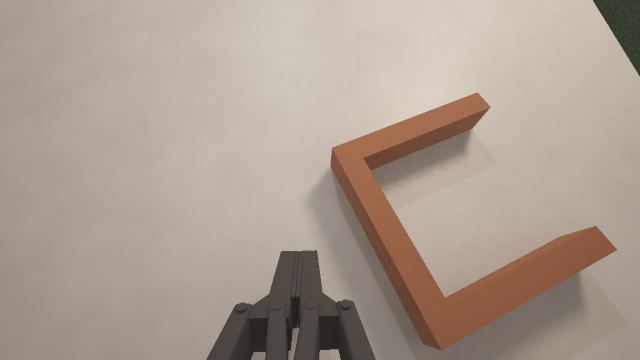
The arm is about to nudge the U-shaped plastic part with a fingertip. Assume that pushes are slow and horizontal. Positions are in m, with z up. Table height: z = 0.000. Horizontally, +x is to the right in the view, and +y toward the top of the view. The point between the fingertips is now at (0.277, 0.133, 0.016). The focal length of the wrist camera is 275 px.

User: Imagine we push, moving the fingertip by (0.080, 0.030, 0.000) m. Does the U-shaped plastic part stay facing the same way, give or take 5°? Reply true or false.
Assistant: true

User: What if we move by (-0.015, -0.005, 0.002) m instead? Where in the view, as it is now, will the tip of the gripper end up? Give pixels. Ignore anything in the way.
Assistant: (272, 273)

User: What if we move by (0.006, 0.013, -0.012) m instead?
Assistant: (310, 246)
